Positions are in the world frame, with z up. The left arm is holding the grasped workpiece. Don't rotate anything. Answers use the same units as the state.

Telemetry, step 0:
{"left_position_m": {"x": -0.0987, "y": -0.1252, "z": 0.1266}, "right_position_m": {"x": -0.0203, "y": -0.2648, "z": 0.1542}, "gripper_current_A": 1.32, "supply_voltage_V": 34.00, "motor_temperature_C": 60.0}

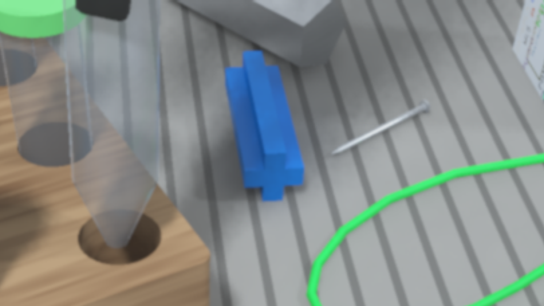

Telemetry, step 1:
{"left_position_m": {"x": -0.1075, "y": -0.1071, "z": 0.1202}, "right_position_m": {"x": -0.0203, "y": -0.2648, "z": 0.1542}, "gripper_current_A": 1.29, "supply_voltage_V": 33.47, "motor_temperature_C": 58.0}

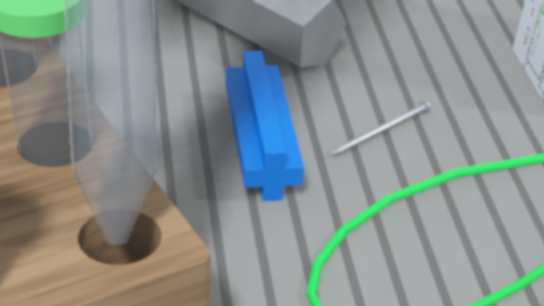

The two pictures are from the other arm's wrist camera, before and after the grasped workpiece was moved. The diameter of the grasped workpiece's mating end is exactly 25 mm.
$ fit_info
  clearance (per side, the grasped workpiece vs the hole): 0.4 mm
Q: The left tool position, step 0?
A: {"x": -0.0987, "y": -0.1252, "z": 0.1266}
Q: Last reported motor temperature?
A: 58.0 C
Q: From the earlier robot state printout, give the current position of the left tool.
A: {"x": -0.1075, "y": -0.1071, "z": 0.1202}
